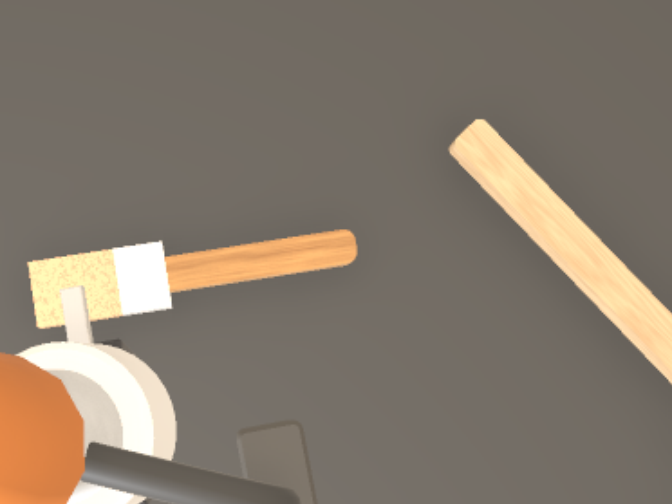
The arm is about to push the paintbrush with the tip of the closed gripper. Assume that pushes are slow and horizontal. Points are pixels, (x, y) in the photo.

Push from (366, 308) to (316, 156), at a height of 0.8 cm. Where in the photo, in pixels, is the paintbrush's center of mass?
(172, 274)

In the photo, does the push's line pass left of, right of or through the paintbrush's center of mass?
Right of it

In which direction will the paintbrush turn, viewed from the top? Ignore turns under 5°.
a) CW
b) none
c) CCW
c
